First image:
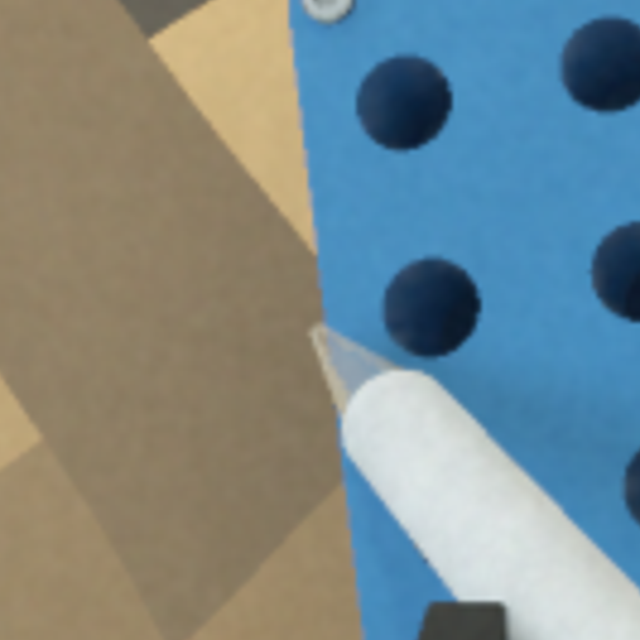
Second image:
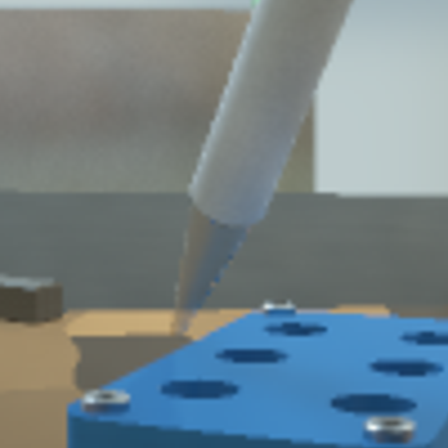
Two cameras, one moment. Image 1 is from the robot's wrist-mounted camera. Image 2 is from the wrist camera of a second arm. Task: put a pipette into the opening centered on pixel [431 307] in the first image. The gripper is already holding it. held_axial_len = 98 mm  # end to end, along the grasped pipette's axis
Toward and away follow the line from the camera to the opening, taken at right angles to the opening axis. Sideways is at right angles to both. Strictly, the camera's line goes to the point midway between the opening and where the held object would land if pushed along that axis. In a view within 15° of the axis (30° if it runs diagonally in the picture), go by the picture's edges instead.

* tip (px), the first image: x=319, y=332
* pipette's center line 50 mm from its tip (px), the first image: x=457, y=493
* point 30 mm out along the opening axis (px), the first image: x=360, y=267
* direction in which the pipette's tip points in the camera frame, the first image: [-0.40, -0.25, 0.88]
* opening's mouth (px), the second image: x=252, y=355
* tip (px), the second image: x=175, y=333
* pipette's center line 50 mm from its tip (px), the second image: x=266, y=99
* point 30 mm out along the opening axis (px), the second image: x=255, y=169
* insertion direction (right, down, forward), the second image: [-0.01, 0.99, 0.12]
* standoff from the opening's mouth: 2.8 mm
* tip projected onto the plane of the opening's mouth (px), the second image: x=175, y=350
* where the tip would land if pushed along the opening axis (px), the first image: x=326, y=335
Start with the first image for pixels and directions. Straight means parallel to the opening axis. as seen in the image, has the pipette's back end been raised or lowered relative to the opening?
it's been lowered.
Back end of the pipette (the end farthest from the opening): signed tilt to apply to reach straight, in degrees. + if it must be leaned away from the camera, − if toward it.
40°
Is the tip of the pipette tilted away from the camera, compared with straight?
Yes
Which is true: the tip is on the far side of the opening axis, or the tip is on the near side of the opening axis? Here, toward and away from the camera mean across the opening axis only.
far side
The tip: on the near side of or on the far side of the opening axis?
far side
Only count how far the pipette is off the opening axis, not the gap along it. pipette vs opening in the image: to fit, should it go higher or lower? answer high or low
high
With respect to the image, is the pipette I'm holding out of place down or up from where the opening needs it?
down
